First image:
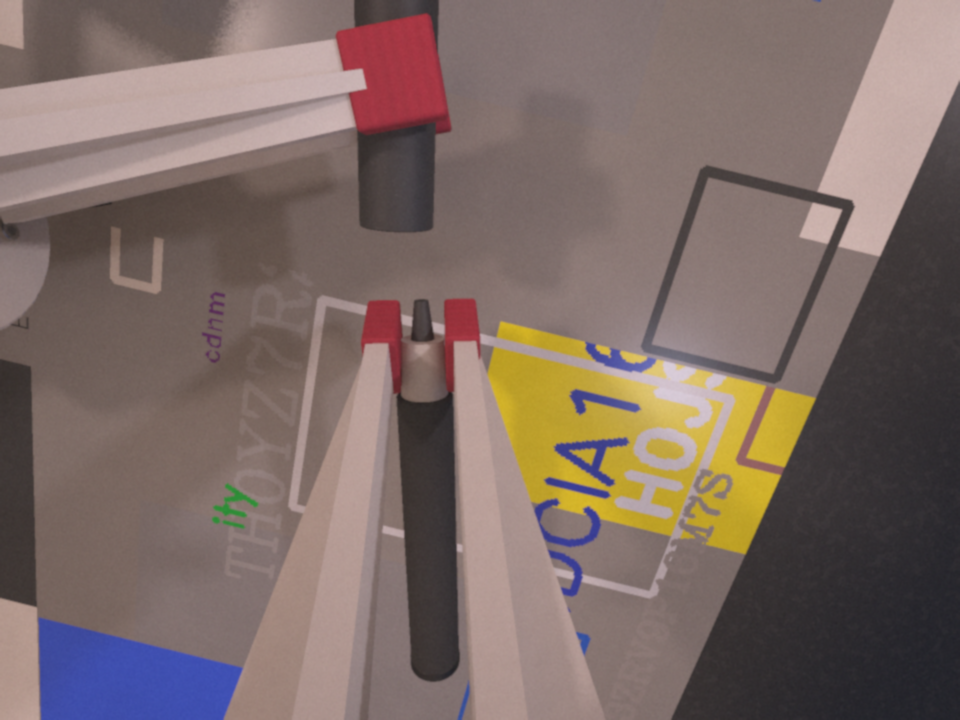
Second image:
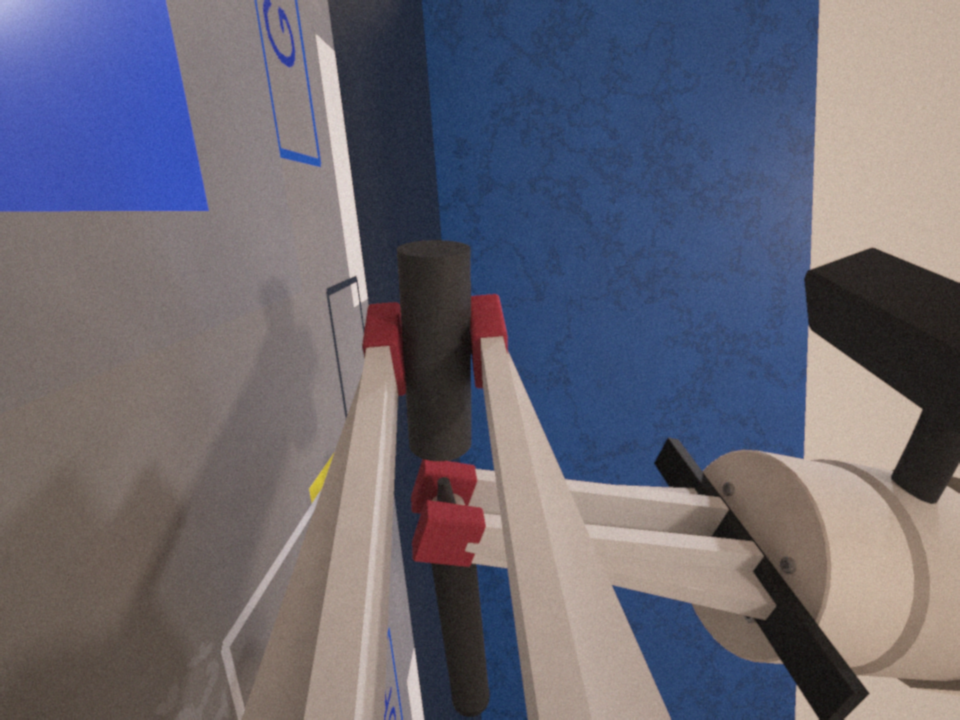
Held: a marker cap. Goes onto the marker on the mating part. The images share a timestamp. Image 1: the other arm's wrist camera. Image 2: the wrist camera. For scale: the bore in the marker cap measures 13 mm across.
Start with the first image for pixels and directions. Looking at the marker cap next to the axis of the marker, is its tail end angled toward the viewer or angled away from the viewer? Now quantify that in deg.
4 degrees toward
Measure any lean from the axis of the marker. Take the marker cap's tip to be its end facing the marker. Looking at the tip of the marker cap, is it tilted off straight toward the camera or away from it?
Away
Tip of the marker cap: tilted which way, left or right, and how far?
3° to the left
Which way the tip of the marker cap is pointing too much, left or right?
It points too much to the left.
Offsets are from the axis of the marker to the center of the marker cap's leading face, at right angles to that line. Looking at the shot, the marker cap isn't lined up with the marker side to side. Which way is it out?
Left
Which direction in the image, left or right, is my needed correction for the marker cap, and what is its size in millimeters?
Right, 4.8 mm
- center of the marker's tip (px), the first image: [421, 300]
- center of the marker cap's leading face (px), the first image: [396, 226]
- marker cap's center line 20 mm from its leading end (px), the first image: [396, 129]
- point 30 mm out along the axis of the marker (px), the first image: [415, 164]
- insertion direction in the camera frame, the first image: [0.01, 0.95, 0.30]
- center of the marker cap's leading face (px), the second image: [440, 443]
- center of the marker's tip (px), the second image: [443, 481]
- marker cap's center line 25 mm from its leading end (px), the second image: [437, 356]
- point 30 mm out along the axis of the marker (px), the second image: [432, 391]
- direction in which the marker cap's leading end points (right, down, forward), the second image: [0.00, 0.91, 0.42]
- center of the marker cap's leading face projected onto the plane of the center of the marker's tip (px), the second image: [446, 492]
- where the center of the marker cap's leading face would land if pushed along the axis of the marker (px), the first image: [400, 301]
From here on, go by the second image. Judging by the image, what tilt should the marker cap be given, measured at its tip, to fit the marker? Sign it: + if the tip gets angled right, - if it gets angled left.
4°
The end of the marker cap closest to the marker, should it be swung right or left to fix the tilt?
It should be swung right.
